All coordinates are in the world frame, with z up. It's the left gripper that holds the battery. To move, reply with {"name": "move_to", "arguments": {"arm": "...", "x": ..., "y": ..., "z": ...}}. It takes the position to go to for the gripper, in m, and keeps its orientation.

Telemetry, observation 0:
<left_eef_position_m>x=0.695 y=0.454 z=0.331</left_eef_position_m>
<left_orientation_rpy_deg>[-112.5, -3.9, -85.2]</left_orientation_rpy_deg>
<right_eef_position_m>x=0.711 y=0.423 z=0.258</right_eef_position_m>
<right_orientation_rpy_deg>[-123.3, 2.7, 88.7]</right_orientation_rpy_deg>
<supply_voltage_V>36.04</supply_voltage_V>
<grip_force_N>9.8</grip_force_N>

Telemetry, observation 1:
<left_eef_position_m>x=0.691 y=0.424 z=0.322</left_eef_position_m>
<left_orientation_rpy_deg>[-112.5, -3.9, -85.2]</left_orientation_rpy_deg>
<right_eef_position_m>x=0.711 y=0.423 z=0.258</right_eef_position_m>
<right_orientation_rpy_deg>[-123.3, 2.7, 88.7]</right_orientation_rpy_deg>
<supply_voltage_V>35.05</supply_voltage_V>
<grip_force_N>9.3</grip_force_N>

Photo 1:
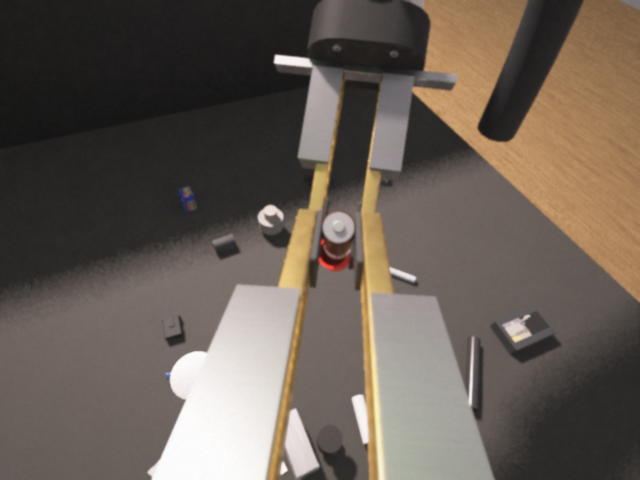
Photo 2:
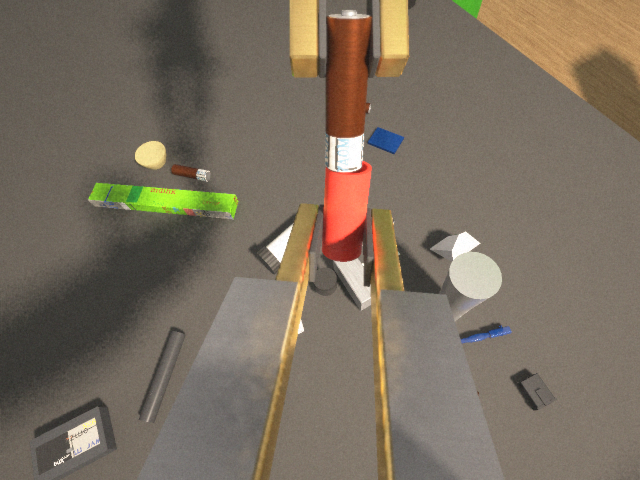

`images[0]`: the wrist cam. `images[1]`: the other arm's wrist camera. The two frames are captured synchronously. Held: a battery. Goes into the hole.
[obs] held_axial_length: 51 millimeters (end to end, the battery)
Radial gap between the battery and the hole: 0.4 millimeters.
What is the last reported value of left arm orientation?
[-112.5, -3.9, -85.2]
